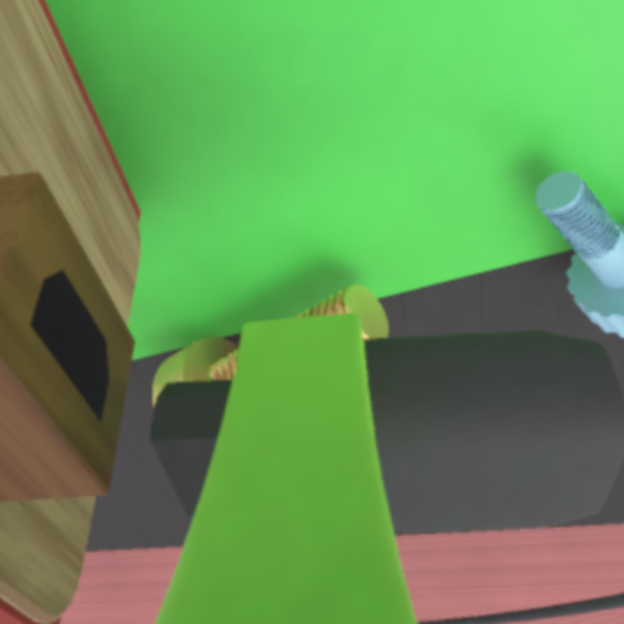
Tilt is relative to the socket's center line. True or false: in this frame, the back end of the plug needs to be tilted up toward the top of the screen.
True
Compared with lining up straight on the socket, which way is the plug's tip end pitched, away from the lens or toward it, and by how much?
Toward the lens, 3°
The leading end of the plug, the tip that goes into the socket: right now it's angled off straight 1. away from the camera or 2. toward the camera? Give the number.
2
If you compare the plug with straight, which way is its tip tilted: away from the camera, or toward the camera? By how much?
Toward the camera, 3 degrees
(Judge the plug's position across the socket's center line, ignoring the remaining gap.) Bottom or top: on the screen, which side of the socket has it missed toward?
bottom
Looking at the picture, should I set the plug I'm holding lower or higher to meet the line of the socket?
higher
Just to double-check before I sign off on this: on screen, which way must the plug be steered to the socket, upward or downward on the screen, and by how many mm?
Upward, 12.2 mm
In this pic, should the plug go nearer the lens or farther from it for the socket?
Nearer
